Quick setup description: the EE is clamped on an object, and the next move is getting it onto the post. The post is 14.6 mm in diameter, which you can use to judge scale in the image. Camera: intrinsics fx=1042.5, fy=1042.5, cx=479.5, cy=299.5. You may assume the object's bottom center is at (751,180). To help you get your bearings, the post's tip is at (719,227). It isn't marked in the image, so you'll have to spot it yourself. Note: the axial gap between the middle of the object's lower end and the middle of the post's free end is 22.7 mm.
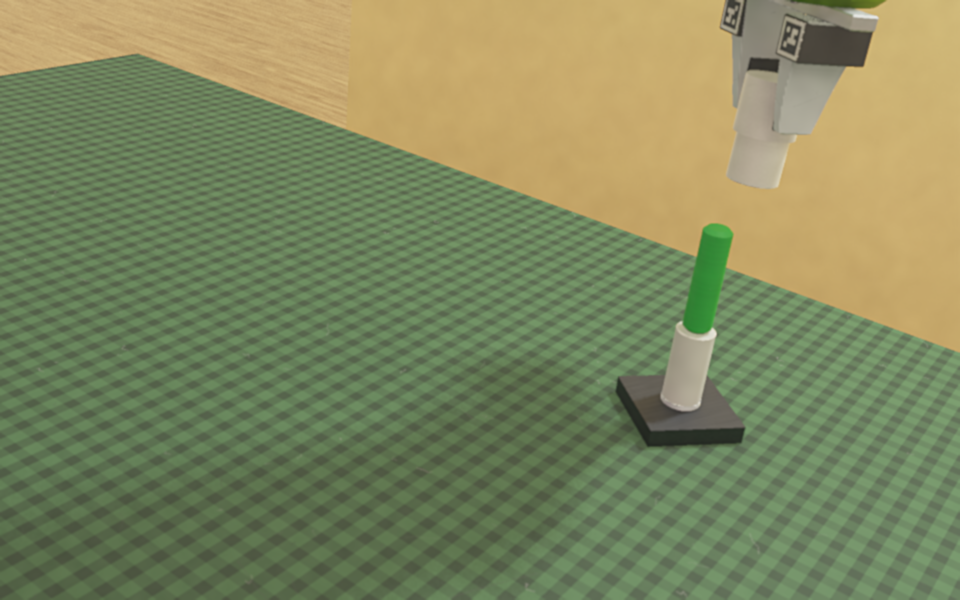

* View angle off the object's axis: 76°
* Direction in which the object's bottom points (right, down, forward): [-0.15, 0.91, 0.39]
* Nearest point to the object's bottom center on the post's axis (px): (729,181)
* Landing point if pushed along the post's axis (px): (741,225)

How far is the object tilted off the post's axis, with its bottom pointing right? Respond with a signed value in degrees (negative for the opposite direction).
-1

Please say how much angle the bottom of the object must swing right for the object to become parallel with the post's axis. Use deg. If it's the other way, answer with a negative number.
1

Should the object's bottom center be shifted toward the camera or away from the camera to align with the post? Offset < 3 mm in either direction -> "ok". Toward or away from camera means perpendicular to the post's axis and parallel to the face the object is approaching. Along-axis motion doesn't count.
Toward

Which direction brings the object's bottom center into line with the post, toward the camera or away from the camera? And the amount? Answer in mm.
Toward, 8 mm

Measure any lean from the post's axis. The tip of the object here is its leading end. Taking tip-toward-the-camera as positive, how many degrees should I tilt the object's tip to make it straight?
-4 degrees

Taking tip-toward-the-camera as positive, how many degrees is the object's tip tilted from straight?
4 degrees
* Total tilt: 5°
